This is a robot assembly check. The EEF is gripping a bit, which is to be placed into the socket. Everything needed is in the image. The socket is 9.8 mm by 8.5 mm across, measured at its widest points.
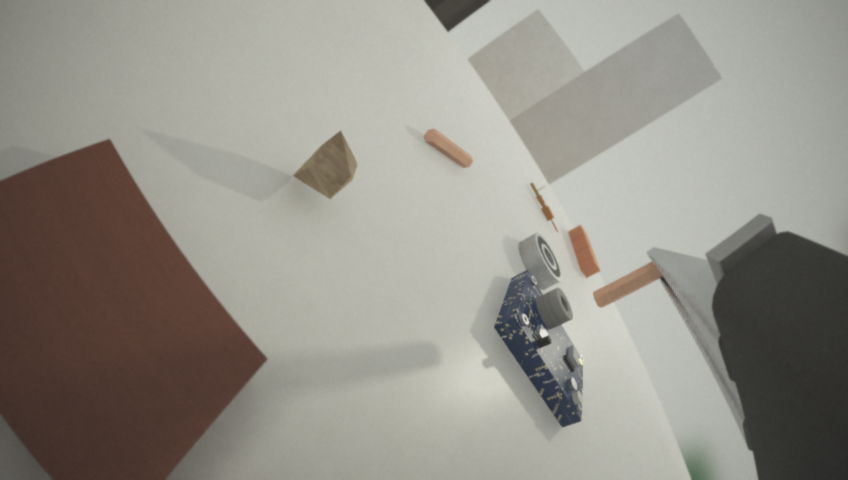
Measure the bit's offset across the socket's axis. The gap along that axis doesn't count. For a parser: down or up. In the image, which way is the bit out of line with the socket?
down
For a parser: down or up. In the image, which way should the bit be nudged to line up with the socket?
up
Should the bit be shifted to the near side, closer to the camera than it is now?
No
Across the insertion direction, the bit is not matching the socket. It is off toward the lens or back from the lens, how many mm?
Toward the lens, 10.9 mm.
